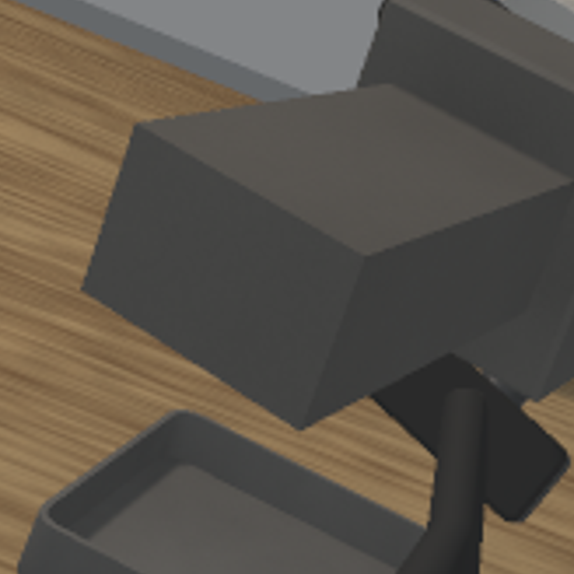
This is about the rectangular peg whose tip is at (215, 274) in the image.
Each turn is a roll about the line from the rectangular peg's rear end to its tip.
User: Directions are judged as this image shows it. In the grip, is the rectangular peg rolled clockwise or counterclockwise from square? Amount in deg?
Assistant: Counterclockwise, 13 degrees
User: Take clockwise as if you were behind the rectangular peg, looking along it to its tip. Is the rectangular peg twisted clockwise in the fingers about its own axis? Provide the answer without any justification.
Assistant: Yes
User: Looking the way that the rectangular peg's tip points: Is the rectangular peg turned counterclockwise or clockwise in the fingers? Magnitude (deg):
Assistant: Clockwise, 13 degrees
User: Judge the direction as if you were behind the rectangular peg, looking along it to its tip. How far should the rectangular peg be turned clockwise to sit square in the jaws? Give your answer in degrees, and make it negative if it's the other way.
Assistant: -13
